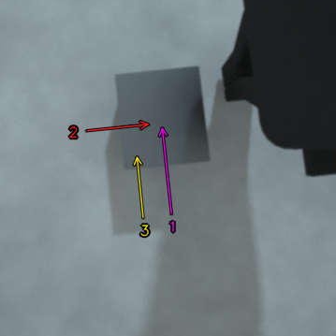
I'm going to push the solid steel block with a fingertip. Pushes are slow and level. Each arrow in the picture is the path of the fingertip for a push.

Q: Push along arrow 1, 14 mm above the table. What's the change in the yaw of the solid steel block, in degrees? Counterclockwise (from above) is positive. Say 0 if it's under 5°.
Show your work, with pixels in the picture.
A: The push goes from (171, 214) to (162, 128).
In the picture, it goes mostly up.
The center of mass is at (160, 120).
The push's line passes through the center of mass.
Pushing up, through the center of mass, slides it with almost no turn.
Answer: 0
